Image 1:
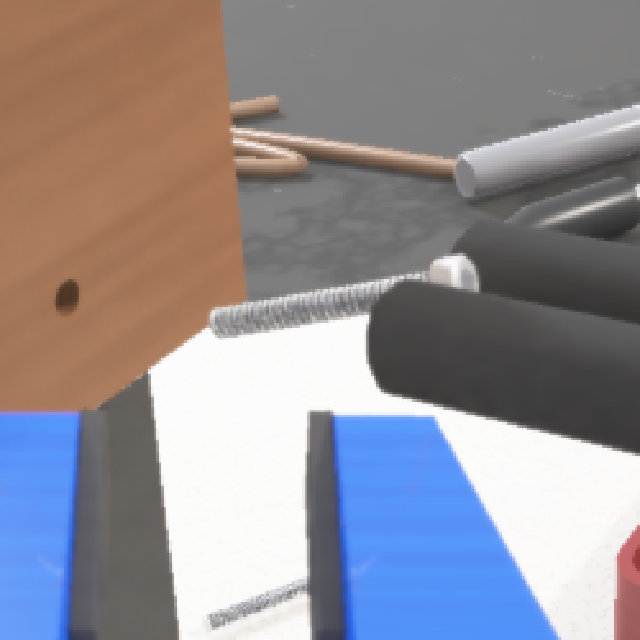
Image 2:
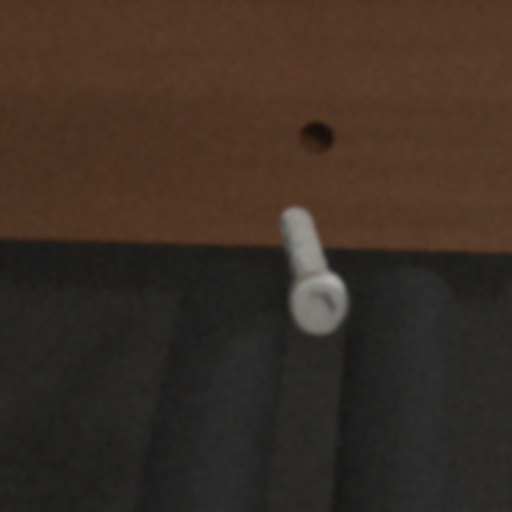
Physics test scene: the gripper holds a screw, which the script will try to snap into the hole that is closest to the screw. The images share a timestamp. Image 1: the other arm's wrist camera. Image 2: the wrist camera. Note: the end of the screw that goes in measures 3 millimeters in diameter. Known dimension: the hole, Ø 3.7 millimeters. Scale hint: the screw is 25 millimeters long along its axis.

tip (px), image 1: [217, 324]
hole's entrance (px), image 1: [67, 298]
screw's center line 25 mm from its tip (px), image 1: [463, 282]
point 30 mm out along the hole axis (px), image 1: [331, 360]
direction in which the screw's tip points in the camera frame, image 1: [-0.83, 0.11, 0.55]
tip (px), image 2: [295, 222]
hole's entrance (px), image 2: [316, 138]
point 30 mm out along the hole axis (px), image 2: [296, 308]
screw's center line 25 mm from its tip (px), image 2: [319, 305]
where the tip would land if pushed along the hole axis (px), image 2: [308, 125]
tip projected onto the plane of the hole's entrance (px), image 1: [60, 288]

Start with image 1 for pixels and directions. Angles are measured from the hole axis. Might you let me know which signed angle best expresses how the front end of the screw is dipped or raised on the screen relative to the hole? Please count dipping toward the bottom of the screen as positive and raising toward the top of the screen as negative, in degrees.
+19.0°

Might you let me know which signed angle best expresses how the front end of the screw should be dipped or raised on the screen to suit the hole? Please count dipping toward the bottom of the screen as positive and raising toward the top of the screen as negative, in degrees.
-19.0°

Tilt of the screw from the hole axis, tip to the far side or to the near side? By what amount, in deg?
far side, 2.2°

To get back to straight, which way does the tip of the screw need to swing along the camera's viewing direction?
Toward the camera

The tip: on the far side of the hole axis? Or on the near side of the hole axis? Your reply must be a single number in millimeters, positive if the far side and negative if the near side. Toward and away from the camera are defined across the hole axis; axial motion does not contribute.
-1.5

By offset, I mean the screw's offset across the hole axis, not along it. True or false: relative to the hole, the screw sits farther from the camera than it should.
False

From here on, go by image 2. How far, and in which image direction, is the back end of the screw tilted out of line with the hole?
6.2° to the right
